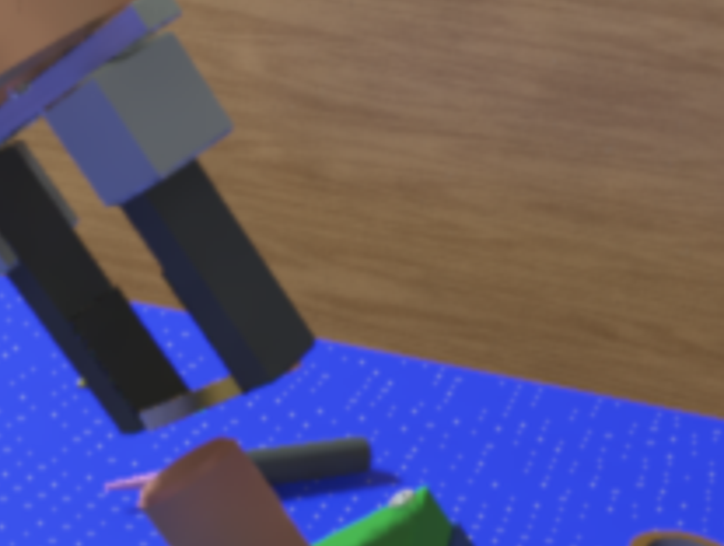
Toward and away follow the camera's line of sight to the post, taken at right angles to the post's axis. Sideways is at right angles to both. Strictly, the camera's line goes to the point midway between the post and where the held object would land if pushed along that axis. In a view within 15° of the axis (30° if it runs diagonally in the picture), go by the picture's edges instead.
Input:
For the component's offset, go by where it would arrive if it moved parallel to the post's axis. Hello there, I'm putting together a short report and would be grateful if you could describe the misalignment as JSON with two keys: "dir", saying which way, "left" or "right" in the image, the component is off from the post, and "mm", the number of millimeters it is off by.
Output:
{"dir": "right", "mm": 16}

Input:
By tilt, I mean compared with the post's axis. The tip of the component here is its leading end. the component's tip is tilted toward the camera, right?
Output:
yes

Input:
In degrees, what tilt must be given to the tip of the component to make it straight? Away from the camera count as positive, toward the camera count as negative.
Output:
+8°

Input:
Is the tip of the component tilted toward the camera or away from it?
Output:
toward

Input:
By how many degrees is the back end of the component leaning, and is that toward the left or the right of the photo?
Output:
11°, toward the right.

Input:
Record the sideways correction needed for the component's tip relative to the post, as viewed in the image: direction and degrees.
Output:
Right, 11°
